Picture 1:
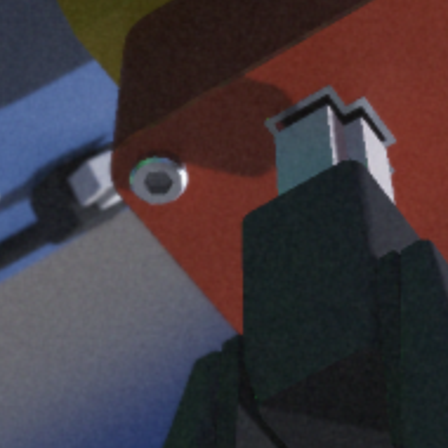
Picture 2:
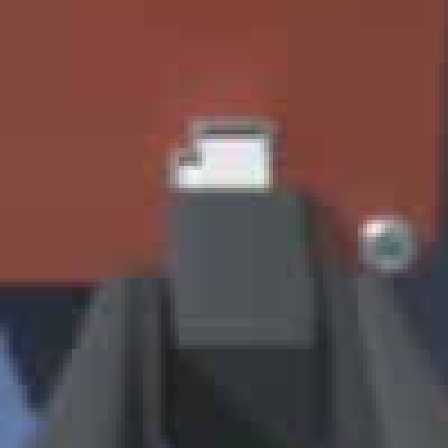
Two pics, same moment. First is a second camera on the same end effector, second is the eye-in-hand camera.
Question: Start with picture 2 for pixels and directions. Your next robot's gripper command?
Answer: It's lined up and straight, so guide it straight in.
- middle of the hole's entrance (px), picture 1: (329, 147)
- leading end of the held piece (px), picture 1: (329, 156)
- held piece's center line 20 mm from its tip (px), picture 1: (342, 272)
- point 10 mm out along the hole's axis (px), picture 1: (335, 201)
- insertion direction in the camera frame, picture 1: [-0.04, -0.46, 0.89]
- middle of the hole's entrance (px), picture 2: (230, 177)
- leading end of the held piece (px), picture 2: (231, 186)
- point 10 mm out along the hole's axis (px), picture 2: (233, 223)
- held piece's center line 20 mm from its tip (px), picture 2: (237, 284)
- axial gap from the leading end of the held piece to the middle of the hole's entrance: 0.2 cm
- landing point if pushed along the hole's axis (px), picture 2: (231, 178)
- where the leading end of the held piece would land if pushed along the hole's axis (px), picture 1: (328, 146)
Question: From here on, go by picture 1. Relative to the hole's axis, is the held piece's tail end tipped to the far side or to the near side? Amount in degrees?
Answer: 0 deg
